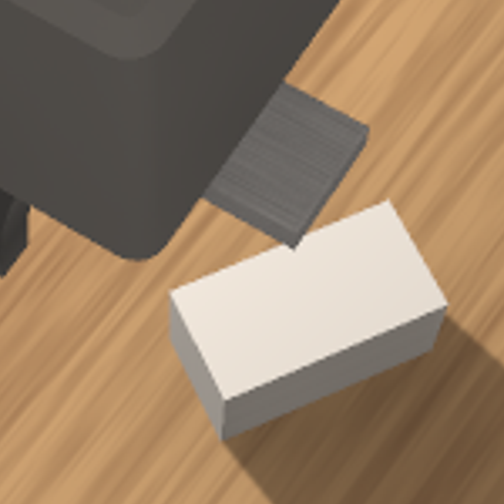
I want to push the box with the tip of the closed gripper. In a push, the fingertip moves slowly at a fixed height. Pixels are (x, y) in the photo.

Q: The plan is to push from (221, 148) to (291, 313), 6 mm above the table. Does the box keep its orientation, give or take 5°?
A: Yes
